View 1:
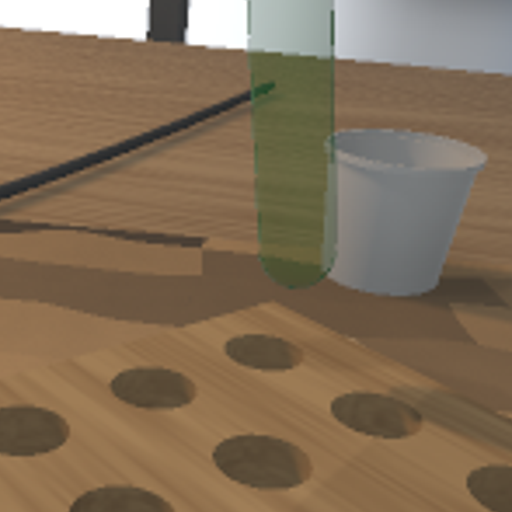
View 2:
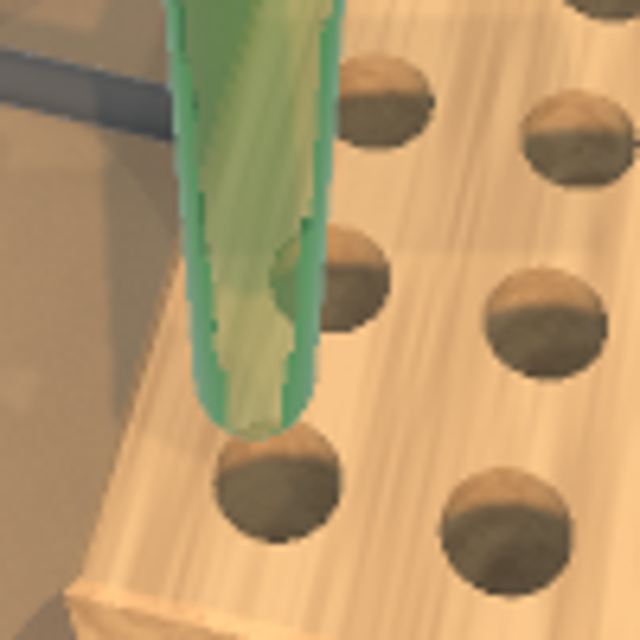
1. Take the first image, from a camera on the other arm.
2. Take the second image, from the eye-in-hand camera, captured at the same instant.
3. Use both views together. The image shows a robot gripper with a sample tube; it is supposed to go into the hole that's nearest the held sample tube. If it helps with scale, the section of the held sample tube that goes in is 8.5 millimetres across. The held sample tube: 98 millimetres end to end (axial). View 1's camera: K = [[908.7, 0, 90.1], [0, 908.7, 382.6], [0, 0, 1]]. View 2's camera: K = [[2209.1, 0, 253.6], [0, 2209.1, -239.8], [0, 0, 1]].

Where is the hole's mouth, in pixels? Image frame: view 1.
[263, 352]
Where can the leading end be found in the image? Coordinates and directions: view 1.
[298, 286]
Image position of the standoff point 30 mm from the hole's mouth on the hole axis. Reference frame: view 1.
[302, 92]
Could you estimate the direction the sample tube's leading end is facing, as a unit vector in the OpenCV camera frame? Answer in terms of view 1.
[0.12, 0.90, 0.41]
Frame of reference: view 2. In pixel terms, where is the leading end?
[254, 392]
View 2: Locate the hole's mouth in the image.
[277, 479]
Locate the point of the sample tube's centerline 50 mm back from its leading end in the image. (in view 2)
[254, 105]
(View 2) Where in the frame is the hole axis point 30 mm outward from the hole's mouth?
[258, 270]
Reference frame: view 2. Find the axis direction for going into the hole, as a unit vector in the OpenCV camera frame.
[0.05, 0.68, 0.73]
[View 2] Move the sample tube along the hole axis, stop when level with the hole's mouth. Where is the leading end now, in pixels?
[260, 448]
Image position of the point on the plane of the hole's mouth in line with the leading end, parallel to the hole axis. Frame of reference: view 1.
[287, 355]
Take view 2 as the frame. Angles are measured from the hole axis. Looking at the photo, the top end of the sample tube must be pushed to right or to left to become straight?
left
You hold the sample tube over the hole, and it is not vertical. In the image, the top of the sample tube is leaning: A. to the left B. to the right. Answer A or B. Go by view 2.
B
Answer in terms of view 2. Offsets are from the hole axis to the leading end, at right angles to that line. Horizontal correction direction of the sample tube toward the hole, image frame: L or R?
R
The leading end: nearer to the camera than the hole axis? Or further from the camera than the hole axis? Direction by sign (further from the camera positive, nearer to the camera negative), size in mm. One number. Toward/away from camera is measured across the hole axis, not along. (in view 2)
+2.5
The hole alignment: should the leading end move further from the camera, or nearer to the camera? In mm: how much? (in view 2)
nearer, 2.5 mm
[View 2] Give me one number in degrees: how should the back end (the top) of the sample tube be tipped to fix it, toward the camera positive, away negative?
-10.4°
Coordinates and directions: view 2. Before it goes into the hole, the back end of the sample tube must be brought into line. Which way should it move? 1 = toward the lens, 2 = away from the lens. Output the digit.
2
